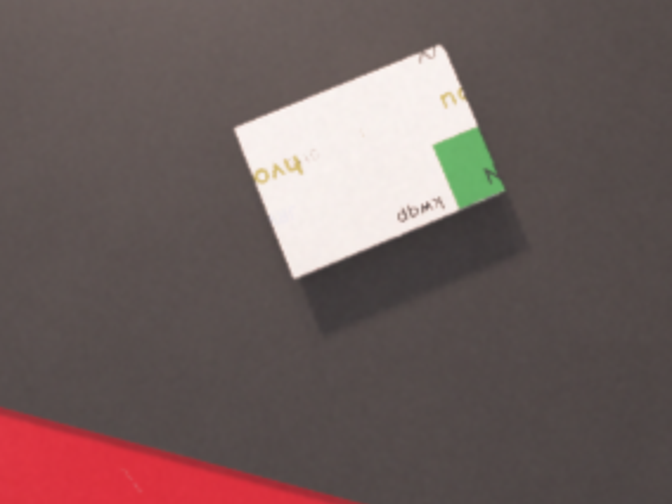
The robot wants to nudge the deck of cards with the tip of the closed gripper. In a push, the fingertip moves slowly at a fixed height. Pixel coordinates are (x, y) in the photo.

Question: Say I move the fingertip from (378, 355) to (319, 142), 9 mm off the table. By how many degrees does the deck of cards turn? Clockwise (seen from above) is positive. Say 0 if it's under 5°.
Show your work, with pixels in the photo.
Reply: In the photo, it goes mostly up.
The center of mass is at (369, 161).
The push's line passes left of the center of mass.
Pushing up, left of the center of mass, turns it clockwise.
Answer: 38
